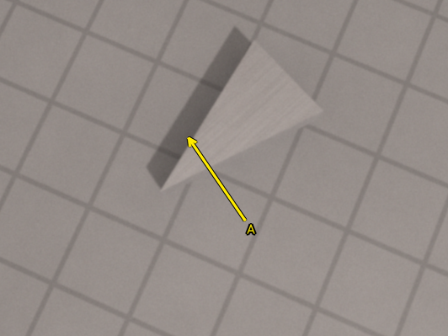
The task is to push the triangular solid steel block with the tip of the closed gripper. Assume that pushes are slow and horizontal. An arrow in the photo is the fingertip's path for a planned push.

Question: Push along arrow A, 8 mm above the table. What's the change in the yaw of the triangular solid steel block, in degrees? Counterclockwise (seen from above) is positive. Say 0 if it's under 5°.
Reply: -33
